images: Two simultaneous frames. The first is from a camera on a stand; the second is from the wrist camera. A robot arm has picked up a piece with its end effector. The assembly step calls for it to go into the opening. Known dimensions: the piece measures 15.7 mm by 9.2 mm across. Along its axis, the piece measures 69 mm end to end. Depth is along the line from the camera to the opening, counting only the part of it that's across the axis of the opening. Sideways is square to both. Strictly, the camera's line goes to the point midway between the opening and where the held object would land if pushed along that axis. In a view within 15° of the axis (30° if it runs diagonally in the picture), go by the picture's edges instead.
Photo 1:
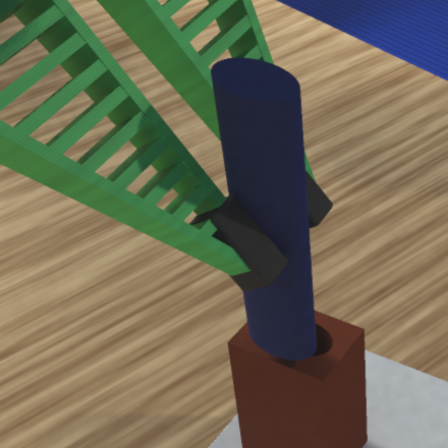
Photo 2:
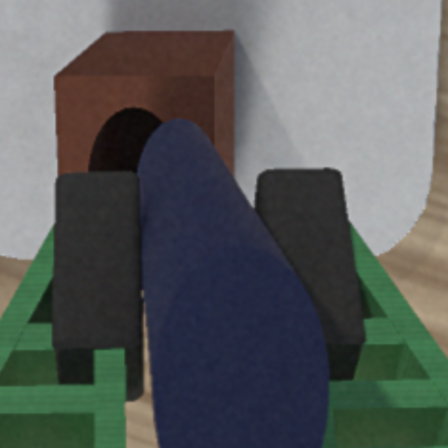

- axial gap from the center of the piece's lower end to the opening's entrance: 3.9 mm
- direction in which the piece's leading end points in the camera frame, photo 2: [0.02, -0.22, 0.98]
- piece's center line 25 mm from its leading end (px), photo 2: (192, 237)
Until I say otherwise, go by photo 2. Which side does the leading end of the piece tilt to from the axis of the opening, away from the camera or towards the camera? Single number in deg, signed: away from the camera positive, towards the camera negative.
9
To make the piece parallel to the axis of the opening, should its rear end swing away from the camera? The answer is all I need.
yes
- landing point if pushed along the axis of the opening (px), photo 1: (283, 351)
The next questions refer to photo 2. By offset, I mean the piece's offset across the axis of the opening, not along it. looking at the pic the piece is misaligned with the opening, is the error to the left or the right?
to the right
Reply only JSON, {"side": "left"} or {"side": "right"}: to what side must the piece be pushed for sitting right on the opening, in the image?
{"side": "left"}
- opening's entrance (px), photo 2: (135, 185)
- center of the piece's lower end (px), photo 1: (282, 337)
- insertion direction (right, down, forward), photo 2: [0.16, -0.32, 0.93]
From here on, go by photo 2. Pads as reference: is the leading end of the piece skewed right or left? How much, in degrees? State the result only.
0 deg
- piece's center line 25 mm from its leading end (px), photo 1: (274, 260)
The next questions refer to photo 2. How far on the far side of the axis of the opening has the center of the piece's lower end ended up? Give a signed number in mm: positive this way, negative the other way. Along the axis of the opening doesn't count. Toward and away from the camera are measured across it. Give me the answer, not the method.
-2.3
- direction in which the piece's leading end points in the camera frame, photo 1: [0.00, 0.71, 0.70]
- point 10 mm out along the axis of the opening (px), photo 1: (293, 300)
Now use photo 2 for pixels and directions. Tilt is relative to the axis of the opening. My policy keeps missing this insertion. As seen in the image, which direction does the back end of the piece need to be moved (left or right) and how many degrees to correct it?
Left, 5 degrees
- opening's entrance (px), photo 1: (296, 335)
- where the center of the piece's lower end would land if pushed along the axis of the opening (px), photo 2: (182, 184)
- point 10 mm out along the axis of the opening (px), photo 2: (122, 209)
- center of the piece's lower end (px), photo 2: (179, 193)
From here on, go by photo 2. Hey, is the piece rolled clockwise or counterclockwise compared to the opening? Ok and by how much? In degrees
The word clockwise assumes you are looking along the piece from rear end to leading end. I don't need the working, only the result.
0 deg
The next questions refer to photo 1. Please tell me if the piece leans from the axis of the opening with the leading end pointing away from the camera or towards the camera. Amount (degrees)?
10 deg away
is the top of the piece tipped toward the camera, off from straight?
yes
